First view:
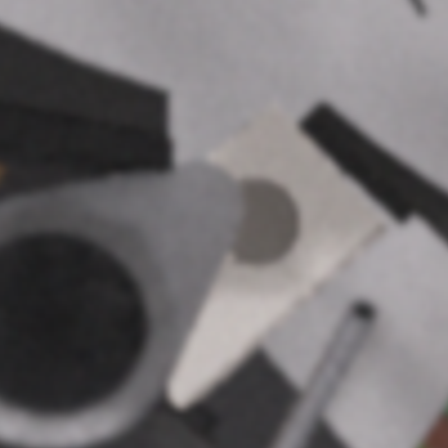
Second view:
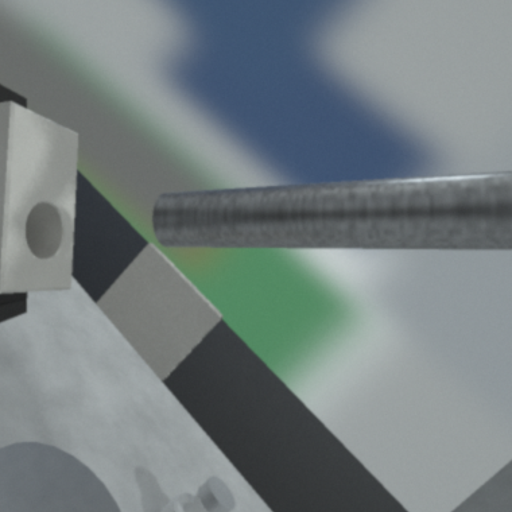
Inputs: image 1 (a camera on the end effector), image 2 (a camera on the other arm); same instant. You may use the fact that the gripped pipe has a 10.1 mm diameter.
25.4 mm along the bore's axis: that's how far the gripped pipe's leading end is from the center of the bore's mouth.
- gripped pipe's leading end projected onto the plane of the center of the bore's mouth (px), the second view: (54, 221)
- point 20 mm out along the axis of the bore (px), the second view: (134, 230)
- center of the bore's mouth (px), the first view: (254, 221)
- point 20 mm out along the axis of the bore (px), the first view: (234, 213)
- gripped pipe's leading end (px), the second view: (167, 219)
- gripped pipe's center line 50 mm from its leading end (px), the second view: (498, 211)

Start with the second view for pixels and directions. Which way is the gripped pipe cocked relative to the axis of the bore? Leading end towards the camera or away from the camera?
away

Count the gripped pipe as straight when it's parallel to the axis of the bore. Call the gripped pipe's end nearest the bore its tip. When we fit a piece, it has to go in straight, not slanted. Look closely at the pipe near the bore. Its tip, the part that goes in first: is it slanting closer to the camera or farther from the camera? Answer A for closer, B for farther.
B

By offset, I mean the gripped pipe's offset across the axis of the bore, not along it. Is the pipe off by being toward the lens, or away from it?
Away from the lens, 3 mm.
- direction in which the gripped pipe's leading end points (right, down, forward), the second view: [-0.86, 0.01, 0.51]
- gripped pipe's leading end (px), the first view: (197, 206)
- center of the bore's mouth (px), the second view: (46, 230)
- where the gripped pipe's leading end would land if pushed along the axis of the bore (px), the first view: (227, 217)
